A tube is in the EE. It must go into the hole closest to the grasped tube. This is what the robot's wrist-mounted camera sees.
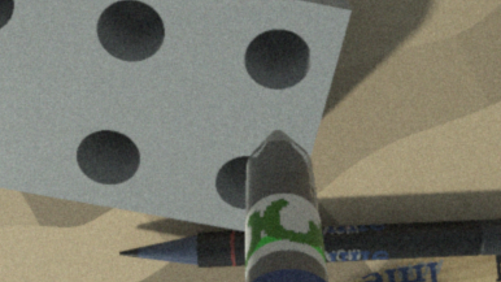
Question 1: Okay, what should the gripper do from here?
It's lined up and straight, so push it straight in.
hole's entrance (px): x=277, y=59
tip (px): x=277, y=136
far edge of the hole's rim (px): x=279, y=89
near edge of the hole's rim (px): x=275, y=29
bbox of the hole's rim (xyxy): [244, 29, 311, 89]
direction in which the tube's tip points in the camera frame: [0.00, -0.34, 0.94]
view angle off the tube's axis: 32 deg
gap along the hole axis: 34.9 mm
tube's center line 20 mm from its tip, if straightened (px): x=281, y=200
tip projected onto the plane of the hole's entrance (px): x=272, y=56
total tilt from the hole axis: 0 deg
